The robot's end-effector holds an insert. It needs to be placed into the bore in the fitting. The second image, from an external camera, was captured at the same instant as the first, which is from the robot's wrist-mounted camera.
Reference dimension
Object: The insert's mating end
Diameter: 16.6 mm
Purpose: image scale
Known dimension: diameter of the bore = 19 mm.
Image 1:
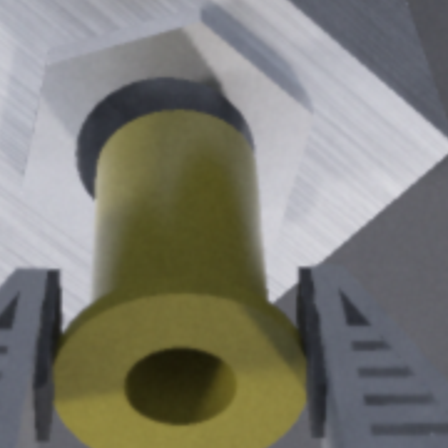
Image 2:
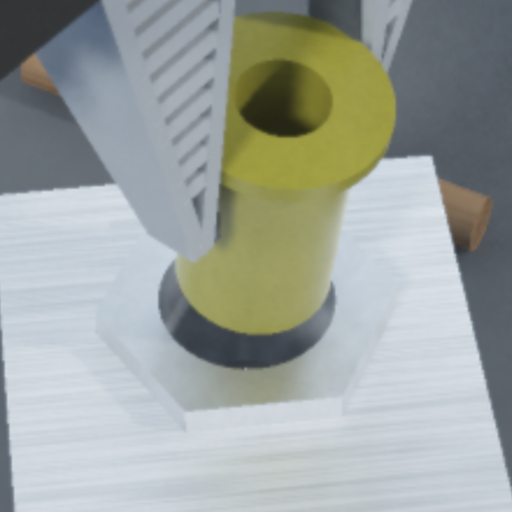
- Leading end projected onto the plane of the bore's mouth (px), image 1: [177, 155]
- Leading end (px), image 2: [253, 268]
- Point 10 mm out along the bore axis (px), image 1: [165, 209]
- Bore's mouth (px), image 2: [246, 298]
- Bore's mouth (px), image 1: [165, 156]
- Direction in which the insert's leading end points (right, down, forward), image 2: [-0.08, 0.70, 0.71]

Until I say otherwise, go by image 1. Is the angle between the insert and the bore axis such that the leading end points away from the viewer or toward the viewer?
Toward
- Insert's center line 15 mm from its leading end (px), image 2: [268, 182]

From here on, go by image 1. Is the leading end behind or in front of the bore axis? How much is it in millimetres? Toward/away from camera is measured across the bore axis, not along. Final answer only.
In front, 0.1 mm

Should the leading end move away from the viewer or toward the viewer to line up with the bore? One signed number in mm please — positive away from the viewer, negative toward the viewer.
0.1
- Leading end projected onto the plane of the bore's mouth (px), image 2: [253, 290]

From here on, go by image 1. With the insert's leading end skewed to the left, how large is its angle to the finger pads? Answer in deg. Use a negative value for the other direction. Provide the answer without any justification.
0.3
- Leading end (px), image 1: [177, 173]
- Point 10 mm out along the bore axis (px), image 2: [246, 236]
